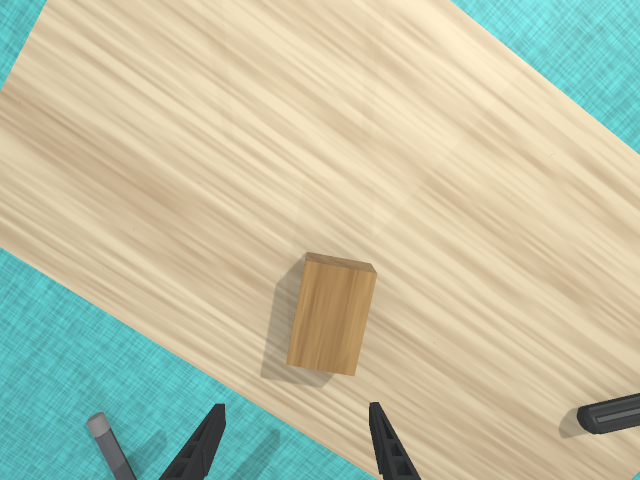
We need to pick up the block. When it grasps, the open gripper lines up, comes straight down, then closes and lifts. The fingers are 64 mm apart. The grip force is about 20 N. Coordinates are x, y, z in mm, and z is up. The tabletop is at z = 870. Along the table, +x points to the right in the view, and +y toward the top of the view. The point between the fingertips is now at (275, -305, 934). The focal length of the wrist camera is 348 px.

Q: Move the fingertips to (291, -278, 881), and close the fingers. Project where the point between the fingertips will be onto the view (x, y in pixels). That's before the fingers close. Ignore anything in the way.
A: (330, 311)

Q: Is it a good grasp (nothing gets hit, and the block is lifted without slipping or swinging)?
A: Yes
